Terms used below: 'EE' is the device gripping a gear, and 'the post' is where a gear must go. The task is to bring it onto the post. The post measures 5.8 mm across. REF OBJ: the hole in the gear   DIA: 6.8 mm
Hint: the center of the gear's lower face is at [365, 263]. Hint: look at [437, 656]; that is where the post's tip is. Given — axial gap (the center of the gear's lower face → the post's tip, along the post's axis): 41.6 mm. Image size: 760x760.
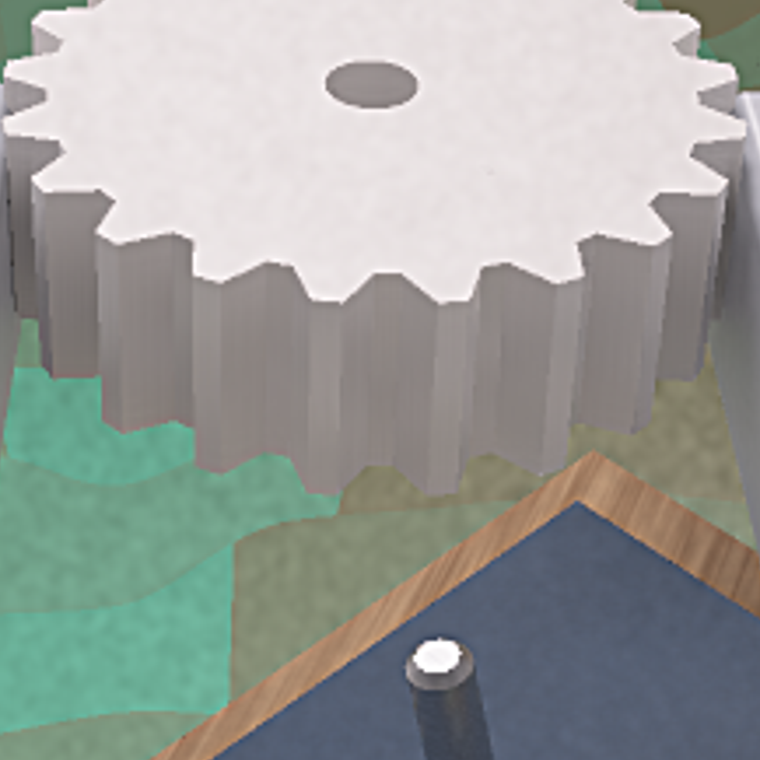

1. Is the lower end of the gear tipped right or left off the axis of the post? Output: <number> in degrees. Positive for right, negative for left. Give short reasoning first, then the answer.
Lower end at [365, 263]
10 mm back along its center line: [369, 151]
If it were straight, that would be at [341, 153]
The difference has a component of 27.6 px right
At about 13.74 px/mm, that's 27.6 / 13.74 = 2.0 mm
Its back end leans asin(2.0 / 10) = 12° that way, so its lower end points left
=> -12
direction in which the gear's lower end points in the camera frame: [-0.01, 0.85, 0.52]
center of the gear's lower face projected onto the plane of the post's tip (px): [449, 660]
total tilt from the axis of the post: 12 deg
